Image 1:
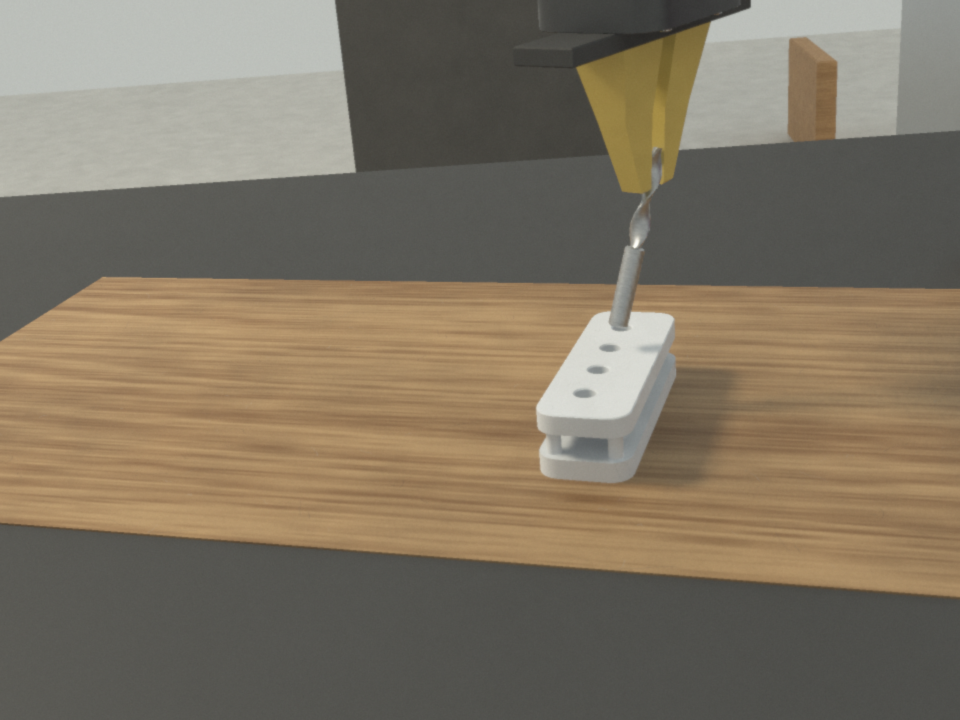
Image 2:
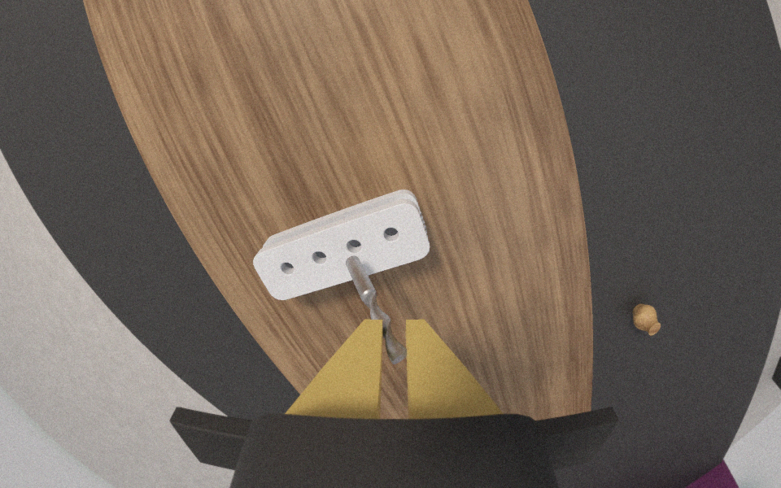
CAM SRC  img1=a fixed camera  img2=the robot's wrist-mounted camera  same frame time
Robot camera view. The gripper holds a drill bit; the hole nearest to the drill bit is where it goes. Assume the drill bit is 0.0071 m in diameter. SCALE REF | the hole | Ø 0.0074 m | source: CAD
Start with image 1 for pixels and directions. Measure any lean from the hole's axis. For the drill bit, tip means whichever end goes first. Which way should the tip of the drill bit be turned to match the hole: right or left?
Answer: Right

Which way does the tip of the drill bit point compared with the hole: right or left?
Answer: Left

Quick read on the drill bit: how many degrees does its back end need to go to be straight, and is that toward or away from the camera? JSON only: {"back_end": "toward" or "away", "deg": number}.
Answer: {"back_end": "toward", "deg": 15}

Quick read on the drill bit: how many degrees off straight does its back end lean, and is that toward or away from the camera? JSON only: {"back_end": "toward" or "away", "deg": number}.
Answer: {"back_end": "away", "deg": 15}

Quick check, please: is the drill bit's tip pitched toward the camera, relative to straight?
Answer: Yes

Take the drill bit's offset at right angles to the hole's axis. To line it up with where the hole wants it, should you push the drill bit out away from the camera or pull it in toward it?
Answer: Push out

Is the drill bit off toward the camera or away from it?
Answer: toward

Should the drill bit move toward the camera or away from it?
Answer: away

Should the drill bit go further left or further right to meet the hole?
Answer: left

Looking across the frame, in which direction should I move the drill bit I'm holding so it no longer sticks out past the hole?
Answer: To the left.

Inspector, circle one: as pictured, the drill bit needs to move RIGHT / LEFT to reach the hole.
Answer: Left
